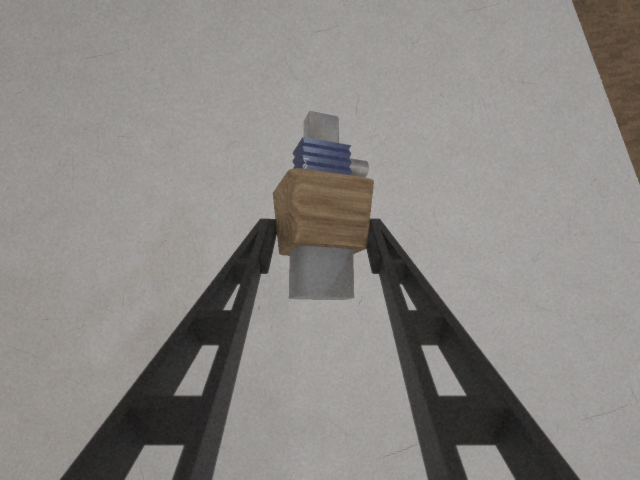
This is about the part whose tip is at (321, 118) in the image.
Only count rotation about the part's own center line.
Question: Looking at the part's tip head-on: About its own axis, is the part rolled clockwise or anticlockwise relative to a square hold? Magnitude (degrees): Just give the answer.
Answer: 20° anticlockwise

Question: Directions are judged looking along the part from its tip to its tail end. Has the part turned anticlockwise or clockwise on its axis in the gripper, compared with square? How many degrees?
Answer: 20° anticlockwise

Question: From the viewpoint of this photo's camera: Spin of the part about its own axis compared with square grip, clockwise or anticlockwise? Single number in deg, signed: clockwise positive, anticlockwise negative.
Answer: 20

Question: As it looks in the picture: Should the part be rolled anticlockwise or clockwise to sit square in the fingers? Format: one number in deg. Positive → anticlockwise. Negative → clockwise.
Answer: 20
